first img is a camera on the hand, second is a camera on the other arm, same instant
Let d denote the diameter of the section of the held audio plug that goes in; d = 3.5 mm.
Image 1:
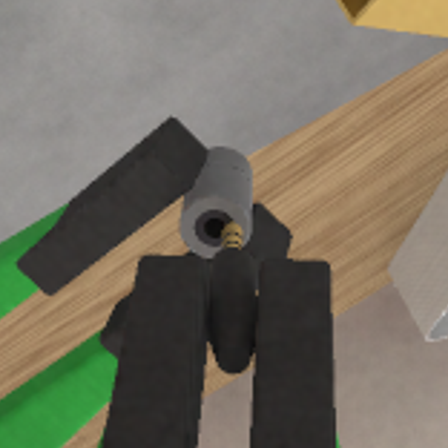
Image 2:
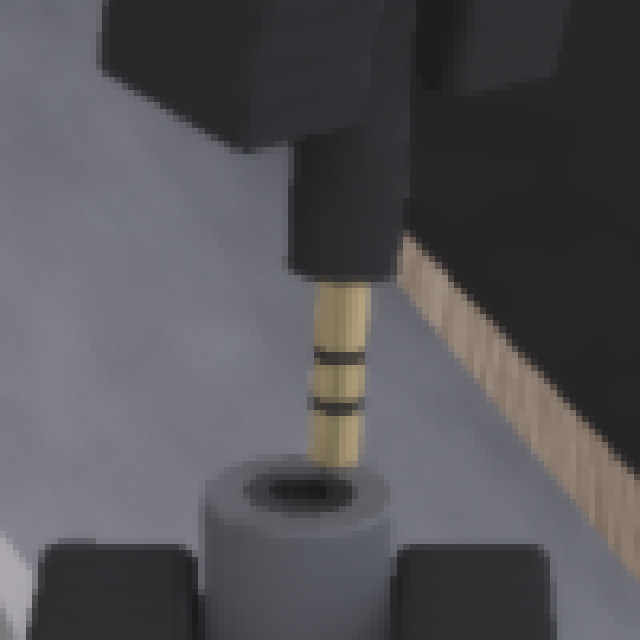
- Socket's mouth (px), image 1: (214, 228)
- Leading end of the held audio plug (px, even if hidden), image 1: (232, 230)
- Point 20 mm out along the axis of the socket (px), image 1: (208, 281)
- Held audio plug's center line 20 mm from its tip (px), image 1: (232, 283)
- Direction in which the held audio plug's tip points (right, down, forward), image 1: [-0.03, -0.32, 0.95]
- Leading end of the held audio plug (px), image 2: (333, 464)
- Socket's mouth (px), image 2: (299, 491)
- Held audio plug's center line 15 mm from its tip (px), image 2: (344, 252)
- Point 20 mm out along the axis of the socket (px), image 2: (306, 206)
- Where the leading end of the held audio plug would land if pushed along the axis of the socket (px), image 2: (333, 478)
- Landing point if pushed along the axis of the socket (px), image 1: (232, 228)
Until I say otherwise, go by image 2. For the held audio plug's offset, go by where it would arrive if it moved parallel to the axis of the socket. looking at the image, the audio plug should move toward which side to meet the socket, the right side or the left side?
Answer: the left side
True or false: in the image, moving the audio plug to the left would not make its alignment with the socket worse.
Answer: True
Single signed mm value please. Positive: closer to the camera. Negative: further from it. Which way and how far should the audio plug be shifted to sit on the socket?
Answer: 2.4
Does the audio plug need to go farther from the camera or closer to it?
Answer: Closer to the camera, by 2.4 mm.
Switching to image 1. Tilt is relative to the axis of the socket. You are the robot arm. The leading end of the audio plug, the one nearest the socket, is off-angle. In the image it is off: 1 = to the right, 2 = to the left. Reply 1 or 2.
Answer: 2
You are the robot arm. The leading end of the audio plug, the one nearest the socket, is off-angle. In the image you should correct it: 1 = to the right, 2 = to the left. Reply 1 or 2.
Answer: 1
